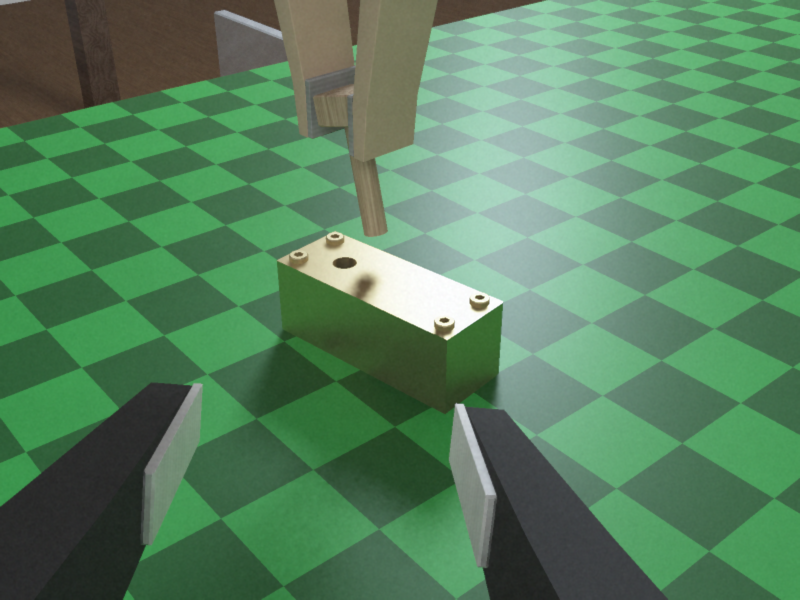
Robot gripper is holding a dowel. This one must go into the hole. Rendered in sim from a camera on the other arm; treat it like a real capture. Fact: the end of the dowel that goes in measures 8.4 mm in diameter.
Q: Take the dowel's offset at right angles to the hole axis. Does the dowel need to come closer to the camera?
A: Yes.
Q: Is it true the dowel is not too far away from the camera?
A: No
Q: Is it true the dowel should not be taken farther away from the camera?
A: Yes
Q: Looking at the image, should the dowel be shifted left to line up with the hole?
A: Yes
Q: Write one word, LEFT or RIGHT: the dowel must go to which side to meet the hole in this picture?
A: LEFT
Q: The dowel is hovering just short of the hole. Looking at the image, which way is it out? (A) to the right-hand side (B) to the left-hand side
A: A
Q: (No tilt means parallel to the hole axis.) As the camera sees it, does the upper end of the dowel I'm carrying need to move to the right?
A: Yes
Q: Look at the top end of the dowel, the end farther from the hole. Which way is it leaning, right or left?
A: Left
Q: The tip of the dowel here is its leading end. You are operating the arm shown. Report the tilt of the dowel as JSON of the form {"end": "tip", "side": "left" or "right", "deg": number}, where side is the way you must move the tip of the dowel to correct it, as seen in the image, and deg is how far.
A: {"end": "tip", "side": "left", "deg": 8.6}
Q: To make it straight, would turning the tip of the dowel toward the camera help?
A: No
